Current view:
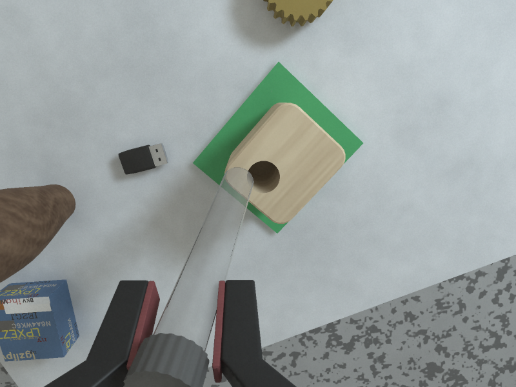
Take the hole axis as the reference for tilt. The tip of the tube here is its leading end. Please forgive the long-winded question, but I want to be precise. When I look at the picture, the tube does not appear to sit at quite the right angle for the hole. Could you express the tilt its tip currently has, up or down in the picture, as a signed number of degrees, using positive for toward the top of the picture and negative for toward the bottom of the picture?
+17°
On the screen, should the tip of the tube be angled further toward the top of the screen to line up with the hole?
No
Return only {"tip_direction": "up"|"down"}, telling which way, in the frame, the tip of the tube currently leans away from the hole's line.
{"tip_direction": "up"}
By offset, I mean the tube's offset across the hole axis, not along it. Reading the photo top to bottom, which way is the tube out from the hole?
Toward the top
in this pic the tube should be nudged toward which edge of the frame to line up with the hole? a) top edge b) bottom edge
b
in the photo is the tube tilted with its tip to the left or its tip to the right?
right
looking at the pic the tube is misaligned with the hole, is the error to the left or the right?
to the left
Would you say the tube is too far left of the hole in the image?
Yes
